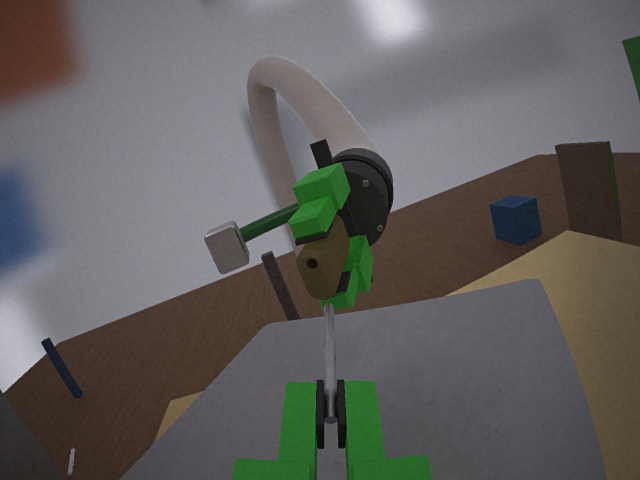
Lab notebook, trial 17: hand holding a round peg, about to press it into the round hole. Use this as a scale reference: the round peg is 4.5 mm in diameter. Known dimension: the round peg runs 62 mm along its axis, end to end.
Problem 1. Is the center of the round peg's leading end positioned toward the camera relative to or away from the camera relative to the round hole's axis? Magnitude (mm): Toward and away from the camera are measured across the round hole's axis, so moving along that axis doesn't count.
Away, 16.7 mm

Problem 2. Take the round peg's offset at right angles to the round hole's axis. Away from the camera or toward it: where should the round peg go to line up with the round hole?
Toward it

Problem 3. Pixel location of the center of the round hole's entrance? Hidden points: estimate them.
(312, 263)

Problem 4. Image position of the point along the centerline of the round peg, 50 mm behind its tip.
(330, 391)

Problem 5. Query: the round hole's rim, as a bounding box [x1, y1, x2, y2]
[306, 258, 317, 269]

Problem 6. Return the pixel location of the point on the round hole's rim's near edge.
(313, 259)

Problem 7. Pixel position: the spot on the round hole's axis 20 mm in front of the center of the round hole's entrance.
(301, 285)

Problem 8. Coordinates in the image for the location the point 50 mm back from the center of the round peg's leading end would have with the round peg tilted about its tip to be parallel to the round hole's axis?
(303, 383)
